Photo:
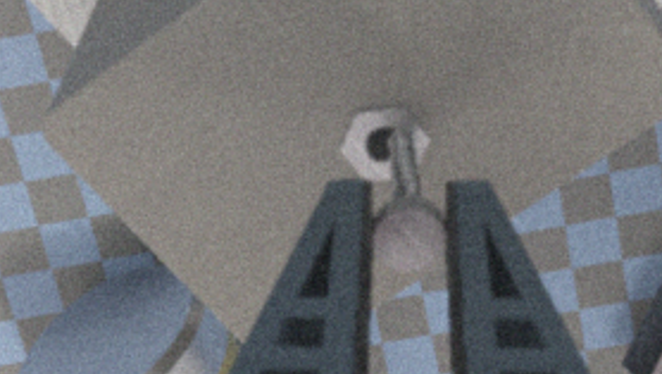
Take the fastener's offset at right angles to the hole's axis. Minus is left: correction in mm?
-2.6 mm
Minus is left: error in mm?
2.6 mm
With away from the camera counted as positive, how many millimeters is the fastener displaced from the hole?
-1.0 mm
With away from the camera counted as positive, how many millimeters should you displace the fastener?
1.0 mm
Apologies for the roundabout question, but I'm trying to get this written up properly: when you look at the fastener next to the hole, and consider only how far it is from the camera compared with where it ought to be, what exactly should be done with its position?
Move it farther from the camera
